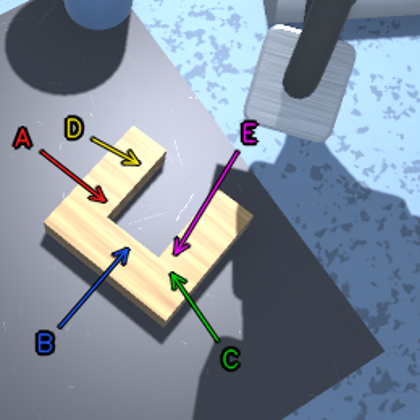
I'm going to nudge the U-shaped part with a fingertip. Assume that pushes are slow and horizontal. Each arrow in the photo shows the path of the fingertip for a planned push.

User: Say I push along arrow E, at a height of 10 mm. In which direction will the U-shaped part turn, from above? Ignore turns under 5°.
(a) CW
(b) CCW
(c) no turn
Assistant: a
